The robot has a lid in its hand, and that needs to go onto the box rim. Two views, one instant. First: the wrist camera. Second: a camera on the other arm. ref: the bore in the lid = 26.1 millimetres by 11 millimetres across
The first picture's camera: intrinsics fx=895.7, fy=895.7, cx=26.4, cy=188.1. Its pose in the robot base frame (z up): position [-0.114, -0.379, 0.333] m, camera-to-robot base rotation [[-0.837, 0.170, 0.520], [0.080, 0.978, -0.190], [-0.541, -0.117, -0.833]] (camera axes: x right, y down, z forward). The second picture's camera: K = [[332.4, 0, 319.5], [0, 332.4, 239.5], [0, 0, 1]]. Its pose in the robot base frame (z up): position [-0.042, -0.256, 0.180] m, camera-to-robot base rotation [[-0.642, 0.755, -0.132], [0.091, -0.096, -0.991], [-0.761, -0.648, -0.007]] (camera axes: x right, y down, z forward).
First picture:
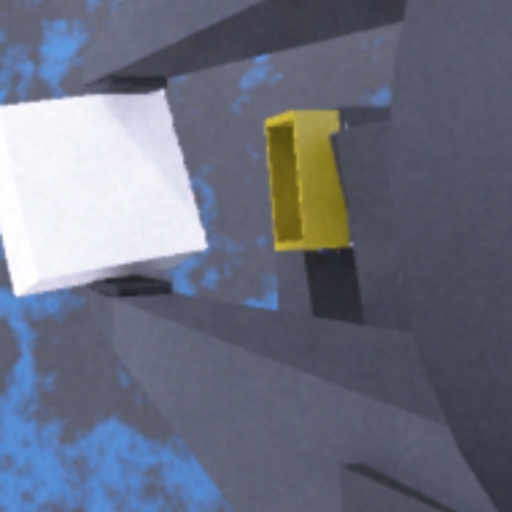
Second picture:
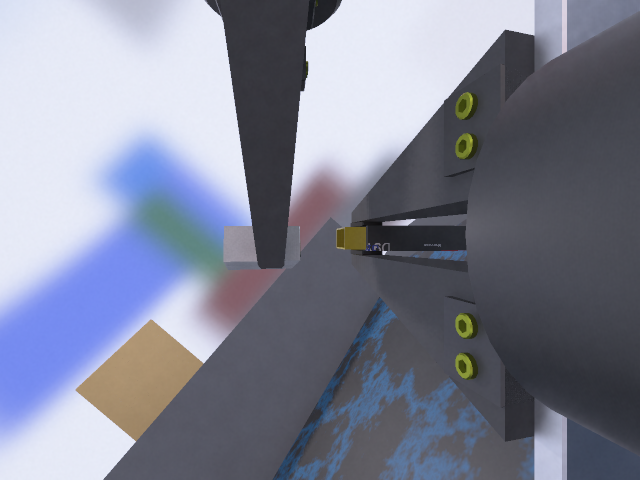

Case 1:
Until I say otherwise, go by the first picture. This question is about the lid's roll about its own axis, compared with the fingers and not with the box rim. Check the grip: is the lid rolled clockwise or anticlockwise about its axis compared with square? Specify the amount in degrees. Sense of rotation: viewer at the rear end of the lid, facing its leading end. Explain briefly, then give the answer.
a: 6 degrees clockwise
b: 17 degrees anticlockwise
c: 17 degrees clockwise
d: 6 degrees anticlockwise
Across its leading end, its midline runs from (148, 102) to (191, 257)
Square in the fingers, that would run from (157, 96) to (180, 259)
So it's rolled about 17° anticlockwise
So: b
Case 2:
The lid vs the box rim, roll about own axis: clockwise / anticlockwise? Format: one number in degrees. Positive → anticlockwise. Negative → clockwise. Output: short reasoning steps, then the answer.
Across its leading end, its midline runs from (148, 102) to (191, 257)
Matched to the box rim, that would run from (154, 98) to (184, 259)
So it's rolled about 11° anticlockwise
So: 11
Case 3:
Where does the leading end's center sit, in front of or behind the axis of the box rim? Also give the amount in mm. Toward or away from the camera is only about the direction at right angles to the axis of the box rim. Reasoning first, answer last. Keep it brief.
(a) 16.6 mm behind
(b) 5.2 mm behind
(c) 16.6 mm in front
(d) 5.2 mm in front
The first picture: leading end at (169, 178), box rim at (284, 181)
The second picture: leading end at (295, 249), box rim at (340, 238)
Let g be the gap along the axis, d the offset away from the first picture's camera, and s the offset downward in the first picture
s ≈ -1.1 mm
In the first picture it looks 20.0 mm out along the axis: 0.84 g + 0.55 d = 20.0
In the second picture it looks 5.0 mm across the axis (down is positive): 0.99 d + 0.1 s = 5.0
Solving: g = 20.4 mm, d = 5.2 mm
So: b
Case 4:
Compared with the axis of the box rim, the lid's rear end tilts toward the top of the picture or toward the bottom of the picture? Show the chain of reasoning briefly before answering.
Leading end at (169, 178)
30 mm back along its center line: (11, 202)
If it were straight, that would be at (9, 181)
The difference has a component of 21.4 px toward the bottom of the picture
At about 5.85 px/mm, that's 21.4 / 5.85 = 3.7 mm
Its rear end leans asin(3.7 / 30) = 7° that way, so its leading end points toward the top of the picture
So: Down
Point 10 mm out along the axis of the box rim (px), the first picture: (235, 182)
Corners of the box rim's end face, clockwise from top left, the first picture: (264, 119), (293, 109), (305, 248), (275, 250)
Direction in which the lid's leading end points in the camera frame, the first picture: [0.94, -0.14, 0.30]
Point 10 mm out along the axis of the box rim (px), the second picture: (318, 238)
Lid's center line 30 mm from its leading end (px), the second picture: (228, 249)
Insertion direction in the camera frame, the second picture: [1.00, 0.00, 0.09]
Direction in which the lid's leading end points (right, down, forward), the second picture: [0.98, 0.00, 0.21]
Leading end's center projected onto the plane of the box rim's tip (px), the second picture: (339, 249)
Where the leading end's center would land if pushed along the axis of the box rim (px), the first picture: (268, 176)
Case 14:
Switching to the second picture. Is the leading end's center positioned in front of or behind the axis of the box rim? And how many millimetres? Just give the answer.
Behind, 1.7 mm
